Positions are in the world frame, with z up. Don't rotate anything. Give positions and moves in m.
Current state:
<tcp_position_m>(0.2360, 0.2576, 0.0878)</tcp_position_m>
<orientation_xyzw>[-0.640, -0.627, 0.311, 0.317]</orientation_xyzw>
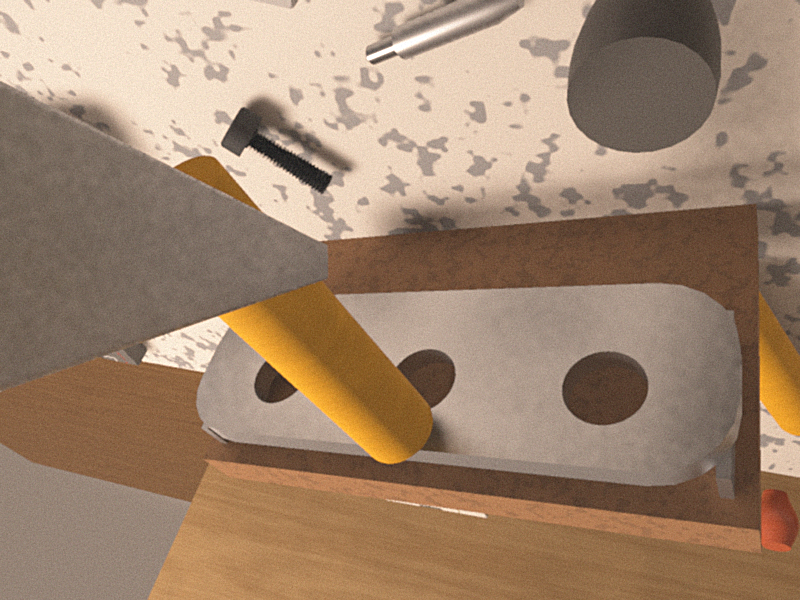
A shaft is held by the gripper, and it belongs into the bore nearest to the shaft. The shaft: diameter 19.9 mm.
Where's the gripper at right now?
(0.2360, 0.2576, 0.0878)
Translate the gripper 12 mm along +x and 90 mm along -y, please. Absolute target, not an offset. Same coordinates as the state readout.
(0.2480, 0.1676, 0.0878)
